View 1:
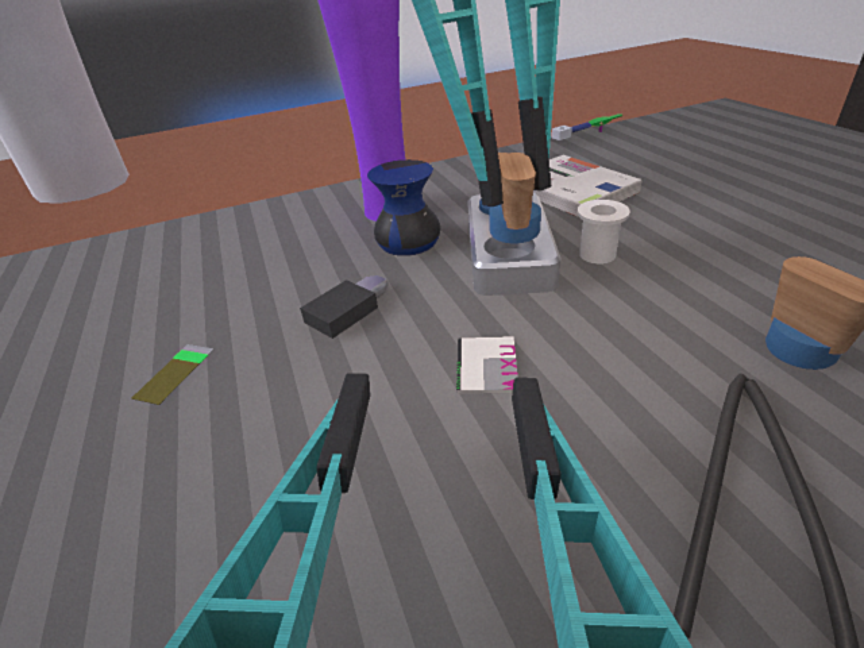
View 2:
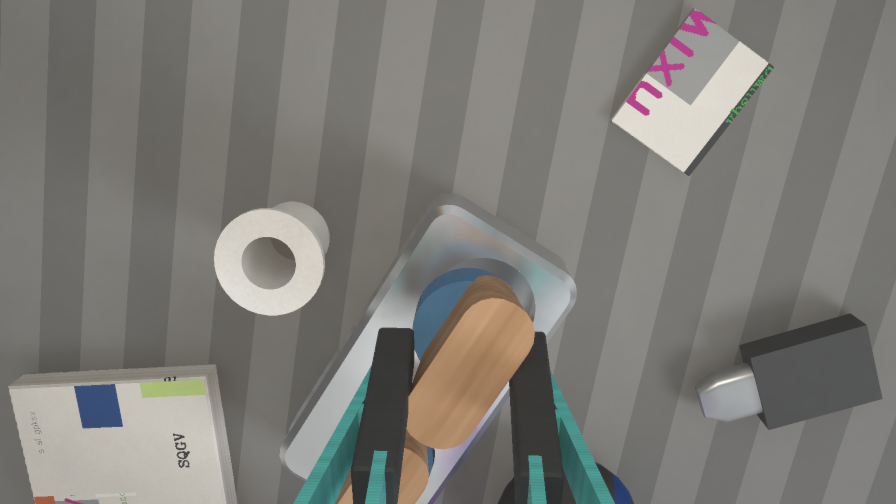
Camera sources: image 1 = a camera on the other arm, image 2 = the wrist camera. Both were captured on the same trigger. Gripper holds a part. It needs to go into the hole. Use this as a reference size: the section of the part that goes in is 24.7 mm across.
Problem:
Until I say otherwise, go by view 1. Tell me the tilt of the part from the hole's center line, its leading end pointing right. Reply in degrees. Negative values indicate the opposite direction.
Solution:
0
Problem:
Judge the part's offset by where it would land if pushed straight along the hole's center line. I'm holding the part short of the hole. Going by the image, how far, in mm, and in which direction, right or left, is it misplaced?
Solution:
2.6 mm, right
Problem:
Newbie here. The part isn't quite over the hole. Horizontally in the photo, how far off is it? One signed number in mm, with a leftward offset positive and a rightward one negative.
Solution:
-2.6 mm
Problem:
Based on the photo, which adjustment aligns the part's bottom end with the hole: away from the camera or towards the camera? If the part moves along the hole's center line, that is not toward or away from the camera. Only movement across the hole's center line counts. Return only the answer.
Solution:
Towards
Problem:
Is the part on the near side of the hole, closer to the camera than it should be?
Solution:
No
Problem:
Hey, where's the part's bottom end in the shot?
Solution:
[514, 232]
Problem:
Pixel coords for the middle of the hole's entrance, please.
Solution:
[509, 245]
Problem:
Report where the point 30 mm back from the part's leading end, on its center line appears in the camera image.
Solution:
[515, 172]
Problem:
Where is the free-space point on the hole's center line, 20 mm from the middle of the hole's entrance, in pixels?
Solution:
[509, 208]
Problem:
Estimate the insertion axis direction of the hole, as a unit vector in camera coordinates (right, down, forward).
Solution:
[0.08, 0.79, 0.60]
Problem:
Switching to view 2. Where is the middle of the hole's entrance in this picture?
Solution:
[482, 308]
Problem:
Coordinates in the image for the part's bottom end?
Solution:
[468, 317]
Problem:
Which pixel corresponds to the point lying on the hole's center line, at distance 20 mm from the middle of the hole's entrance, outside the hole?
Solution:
[483, 338]
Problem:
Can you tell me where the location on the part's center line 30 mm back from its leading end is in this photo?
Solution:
[467, 368]
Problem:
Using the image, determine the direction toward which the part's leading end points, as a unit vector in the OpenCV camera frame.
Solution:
[0.03, -0.26, 0.97]
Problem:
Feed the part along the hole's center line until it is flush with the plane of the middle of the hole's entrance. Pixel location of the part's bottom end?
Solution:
[468, 308]
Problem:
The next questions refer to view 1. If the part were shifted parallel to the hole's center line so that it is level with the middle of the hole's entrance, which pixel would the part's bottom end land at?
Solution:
[514, 243]
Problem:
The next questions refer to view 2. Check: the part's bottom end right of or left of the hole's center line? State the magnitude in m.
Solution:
Left, 0.0033 m
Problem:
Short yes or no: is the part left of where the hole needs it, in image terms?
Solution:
Yes
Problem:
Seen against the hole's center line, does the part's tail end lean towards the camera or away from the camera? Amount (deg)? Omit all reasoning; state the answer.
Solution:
0 degrees
